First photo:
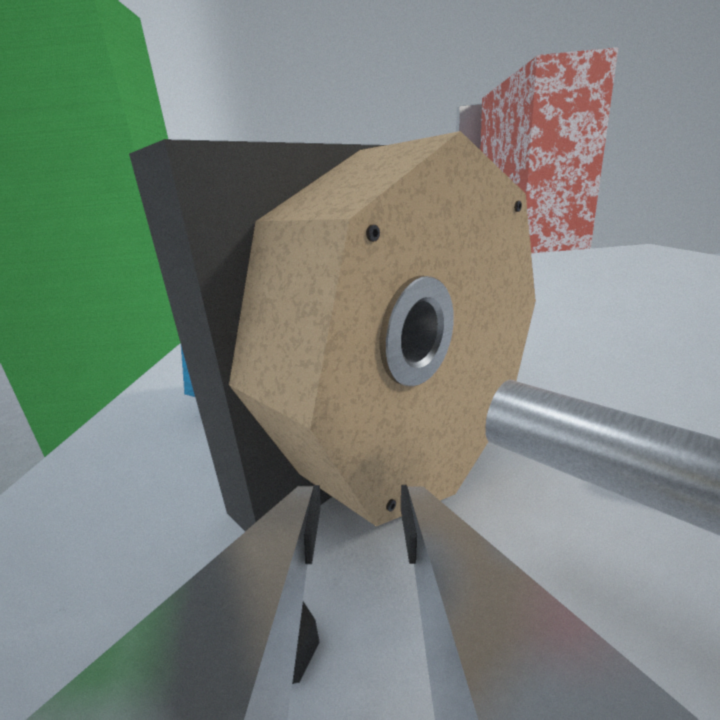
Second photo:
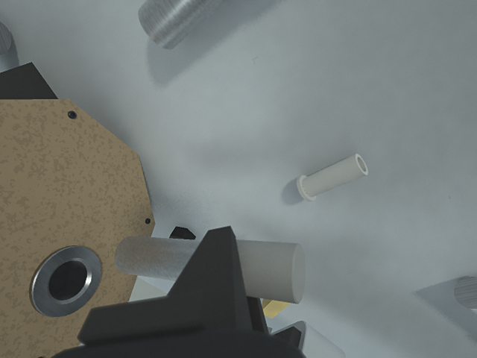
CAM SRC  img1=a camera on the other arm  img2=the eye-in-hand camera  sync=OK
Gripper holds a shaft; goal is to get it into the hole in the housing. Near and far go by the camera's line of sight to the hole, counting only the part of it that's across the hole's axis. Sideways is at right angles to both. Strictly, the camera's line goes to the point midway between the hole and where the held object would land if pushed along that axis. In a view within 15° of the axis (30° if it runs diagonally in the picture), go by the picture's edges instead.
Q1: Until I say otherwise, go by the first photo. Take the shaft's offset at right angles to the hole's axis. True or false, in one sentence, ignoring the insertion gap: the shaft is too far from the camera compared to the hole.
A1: True, it is too far from the camera.

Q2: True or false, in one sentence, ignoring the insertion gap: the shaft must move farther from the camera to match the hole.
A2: False, it must not move farther from the camera.

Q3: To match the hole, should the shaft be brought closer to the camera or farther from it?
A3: Closer

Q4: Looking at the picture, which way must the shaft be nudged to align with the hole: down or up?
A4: Up
